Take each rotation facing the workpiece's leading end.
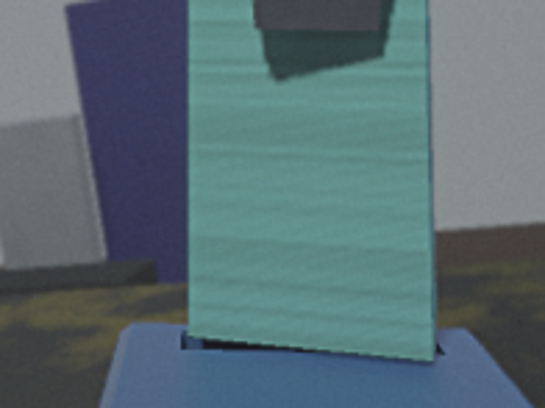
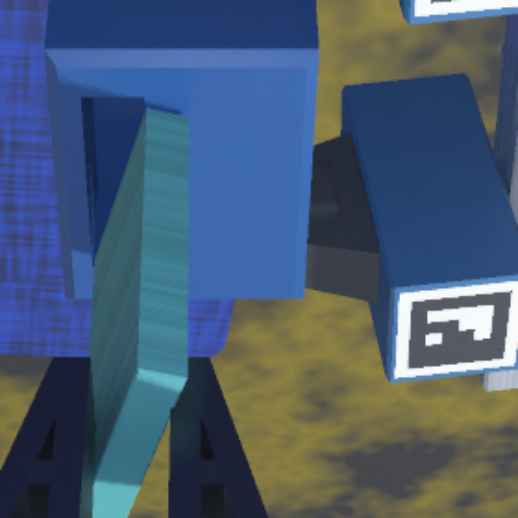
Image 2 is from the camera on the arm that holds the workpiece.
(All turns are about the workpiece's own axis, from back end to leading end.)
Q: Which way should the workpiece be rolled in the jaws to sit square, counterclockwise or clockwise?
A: clockwise
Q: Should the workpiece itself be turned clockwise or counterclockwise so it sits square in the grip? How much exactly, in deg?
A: clockwise, 16 deg
